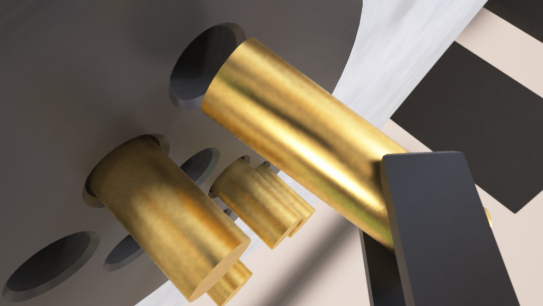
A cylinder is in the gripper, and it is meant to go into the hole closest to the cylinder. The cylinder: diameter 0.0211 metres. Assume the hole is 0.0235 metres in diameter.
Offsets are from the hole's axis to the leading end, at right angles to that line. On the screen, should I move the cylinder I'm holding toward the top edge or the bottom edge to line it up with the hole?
bottom

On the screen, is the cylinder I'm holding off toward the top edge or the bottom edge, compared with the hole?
top

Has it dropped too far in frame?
No

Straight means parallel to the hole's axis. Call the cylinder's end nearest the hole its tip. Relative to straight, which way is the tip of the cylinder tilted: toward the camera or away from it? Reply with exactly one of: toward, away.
toward

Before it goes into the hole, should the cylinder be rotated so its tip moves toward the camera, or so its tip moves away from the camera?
It should be rotated so its tip moves away from the camera.

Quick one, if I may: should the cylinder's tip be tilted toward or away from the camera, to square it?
Away

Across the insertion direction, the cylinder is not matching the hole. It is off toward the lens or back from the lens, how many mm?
Toward the lens, 9.9 mm.
